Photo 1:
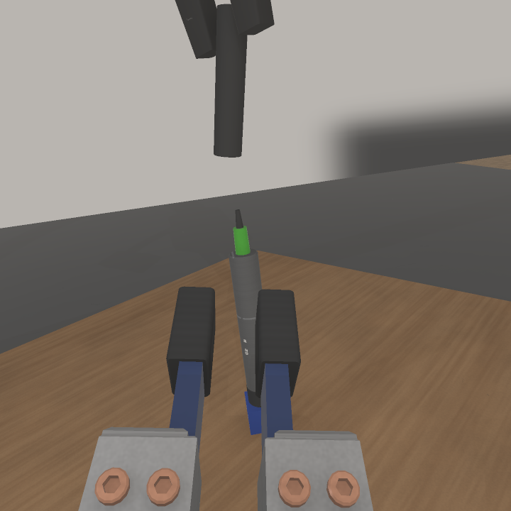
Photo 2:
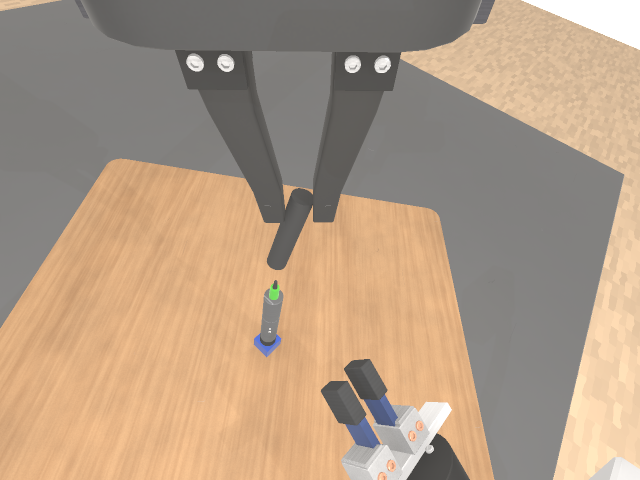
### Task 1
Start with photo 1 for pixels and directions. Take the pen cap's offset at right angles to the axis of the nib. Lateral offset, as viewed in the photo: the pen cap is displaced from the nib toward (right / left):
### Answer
Left

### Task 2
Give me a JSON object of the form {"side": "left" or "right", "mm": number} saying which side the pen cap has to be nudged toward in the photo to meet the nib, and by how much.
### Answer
{"side": "right", "mm": 1.1}

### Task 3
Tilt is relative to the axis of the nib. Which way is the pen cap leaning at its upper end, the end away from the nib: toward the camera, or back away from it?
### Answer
Toward the camera

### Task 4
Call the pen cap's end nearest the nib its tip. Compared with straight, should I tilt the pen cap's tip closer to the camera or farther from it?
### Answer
Closer to the camera.

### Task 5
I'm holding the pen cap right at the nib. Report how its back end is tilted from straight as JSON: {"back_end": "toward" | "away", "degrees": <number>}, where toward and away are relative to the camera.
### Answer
{"back_end": "toward", "degrees": 3.5}

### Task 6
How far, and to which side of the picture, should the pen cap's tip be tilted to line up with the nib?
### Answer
9.7° to the right
